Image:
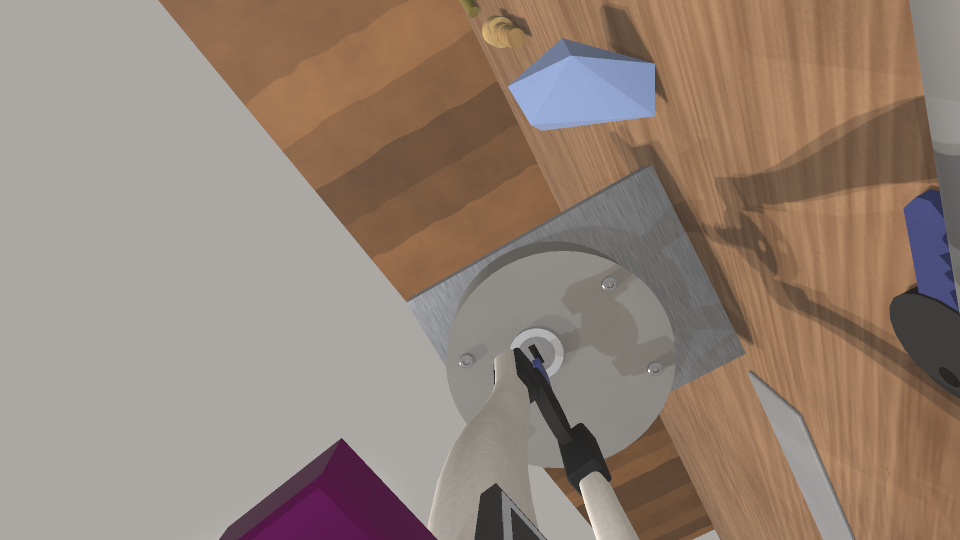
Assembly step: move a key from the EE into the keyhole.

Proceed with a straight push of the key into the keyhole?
Yes. It's lined up and straight, so guide it straight in.
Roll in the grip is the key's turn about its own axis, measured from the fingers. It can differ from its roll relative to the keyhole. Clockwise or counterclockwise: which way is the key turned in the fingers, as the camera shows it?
clockwise
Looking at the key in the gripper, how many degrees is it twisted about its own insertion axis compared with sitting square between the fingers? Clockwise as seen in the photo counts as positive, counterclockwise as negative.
10°
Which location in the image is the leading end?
(538, 364)
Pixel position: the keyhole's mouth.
(536, 354)
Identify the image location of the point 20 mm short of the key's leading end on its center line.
(545, 389)
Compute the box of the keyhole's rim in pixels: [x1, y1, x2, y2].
[527, 343, 544, 365]
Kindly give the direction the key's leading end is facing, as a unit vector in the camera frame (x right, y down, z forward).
[0.02, -0.19, 0.98]
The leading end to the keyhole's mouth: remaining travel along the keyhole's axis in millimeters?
10 mm
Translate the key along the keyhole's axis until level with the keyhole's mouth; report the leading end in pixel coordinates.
(536, 354)
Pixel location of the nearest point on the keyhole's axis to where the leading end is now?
(539, 364)
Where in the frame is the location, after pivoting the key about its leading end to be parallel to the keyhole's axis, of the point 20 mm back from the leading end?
(545, 388)
